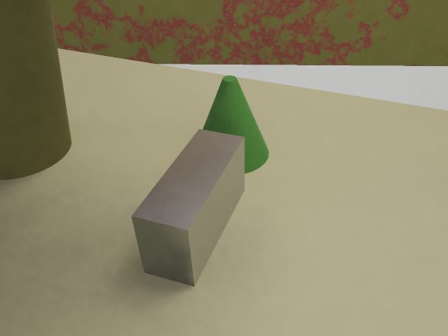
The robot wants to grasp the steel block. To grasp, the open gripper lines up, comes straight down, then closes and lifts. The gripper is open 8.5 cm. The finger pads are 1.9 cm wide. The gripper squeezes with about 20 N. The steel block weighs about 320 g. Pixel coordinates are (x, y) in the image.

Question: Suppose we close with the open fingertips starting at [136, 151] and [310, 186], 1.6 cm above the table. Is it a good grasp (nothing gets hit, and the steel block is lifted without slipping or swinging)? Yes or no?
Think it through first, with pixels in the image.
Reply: Way in: clear.
The fingers overlap it by 1.5 cm from their tips.
Width at the pads: 2.1 cm
Once gripped, the pads press on it head-on.
Weight: about 320 g
Center of mass: [197, 201], 2.5 cm horizontally from the middle of where it's gripped
The pads can hold that.
Answer: Yes
